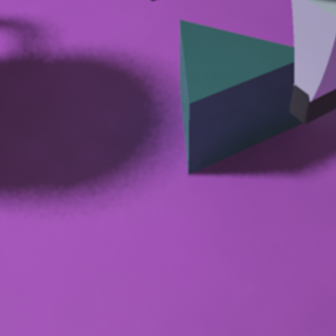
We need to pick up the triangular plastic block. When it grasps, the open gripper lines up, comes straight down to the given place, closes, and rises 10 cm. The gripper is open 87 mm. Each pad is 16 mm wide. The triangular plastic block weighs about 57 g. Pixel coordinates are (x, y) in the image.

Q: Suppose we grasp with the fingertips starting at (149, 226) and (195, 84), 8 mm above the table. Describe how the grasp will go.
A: A finger hits the triangular plastic block on the way in.
